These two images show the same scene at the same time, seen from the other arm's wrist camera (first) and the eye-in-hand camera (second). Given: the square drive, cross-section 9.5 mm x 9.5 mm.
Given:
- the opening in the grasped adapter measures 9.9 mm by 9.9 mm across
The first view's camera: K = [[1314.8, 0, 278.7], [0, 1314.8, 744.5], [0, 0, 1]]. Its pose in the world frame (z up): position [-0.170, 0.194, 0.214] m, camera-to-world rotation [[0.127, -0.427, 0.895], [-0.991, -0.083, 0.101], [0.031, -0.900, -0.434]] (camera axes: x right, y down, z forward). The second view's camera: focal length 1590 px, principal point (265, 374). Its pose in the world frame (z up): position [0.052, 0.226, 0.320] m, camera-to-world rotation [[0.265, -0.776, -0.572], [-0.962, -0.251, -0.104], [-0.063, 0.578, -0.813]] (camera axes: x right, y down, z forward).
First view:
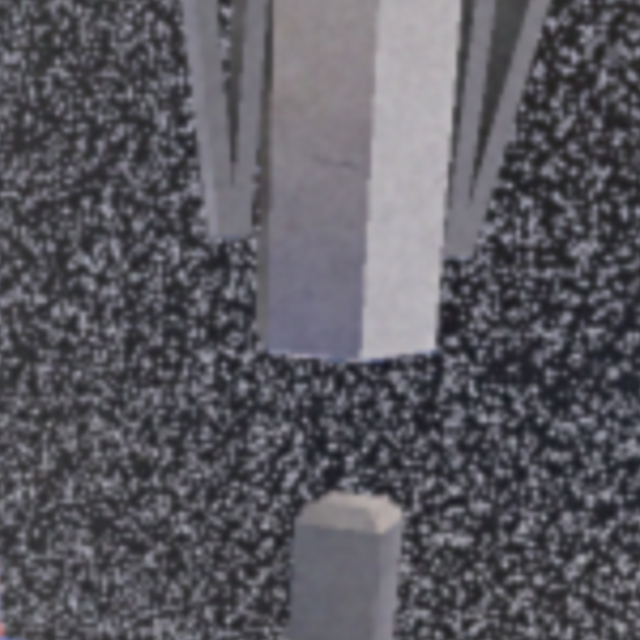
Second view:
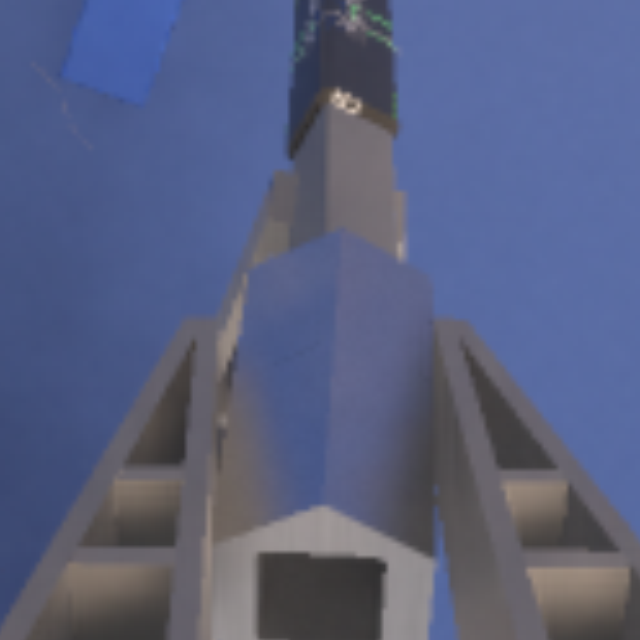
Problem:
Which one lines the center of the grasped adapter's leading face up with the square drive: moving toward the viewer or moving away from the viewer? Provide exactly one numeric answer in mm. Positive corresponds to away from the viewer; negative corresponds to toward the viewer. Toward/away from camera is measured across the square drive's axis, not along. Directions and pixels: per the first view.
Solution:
-7
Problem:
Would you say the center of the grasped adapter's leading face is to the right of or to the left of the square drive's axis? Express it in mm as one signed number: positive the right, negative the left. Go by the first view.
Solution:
-2
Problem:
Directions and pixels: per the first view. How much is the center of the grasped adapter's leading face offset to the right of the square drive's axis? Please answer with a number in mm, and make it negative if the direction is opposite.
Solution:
-2
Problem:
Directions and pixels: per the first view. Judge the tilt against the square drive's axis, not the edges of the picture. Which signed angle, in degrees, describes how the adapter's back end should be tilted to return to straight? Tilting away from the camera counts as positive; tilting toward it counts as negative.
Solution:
+4°
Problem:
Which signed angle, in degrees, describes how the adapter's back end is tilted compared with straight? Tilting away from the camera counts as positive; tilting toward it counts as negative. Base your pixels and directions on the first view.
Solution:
-4°
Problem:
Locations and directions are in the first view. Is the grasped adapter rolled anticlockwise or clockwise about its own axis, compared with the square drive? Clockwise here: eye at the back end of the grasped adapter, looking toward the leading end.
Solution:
anticlockwise
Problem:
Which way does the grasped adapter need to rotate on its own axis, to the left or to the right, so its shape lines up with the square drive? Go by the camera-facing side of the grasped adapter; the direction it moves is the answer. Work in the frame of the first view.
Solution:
left
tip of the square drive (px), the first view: (351, 500)
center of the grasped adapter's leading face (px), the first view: (343, 343)
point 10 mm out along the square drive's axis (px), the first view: (358, 401)
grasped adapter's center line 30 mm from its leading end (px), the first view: (357, 14)
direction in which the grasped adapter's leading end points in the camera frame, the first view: [-0.02, 0.88, 0.47]
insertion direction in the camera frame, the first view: [-0.05, 0.92, 0.40]
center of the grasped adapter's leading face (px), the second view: (338, 313)
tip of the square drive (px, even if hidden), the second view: (341, 301)
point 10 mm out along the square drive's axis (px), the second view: (341, 351)
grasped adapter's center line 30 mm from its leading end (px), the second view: (324, 526)
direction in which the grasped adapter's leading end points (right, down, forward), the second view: [0.08, -0.61, 0.79]
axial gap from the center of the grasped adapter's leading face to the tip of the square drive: 15 mm
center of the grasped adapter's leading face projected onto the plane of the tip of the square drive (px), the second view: (339, 240)
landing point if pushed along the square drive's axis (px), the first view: (333, 484)
